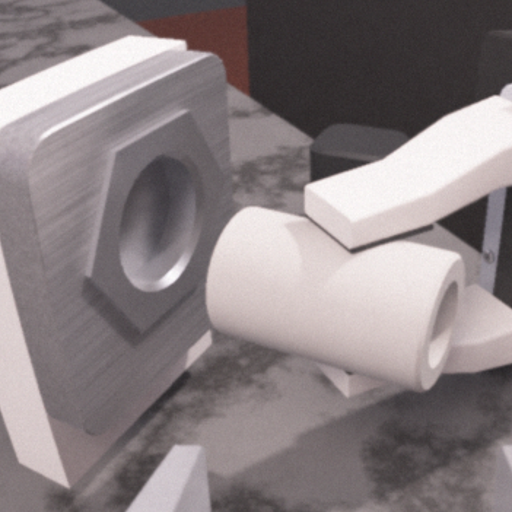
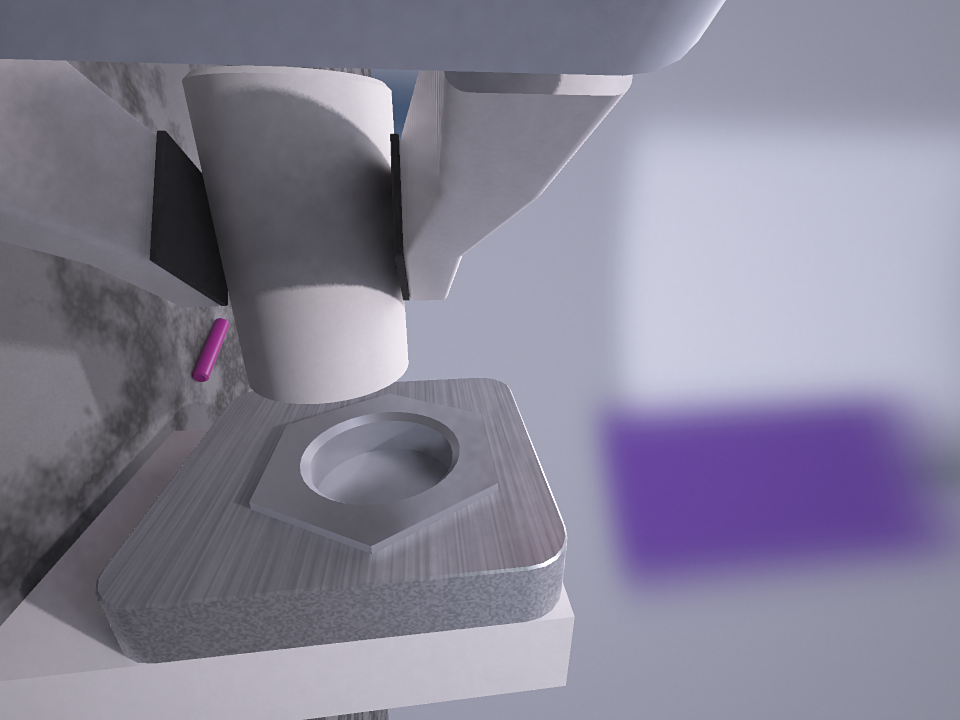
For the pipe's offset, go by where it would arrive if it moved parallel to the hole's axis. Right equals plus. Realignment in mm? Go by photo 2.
10.2 mm
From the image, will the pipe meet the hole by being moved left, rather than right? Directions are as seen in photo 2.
No
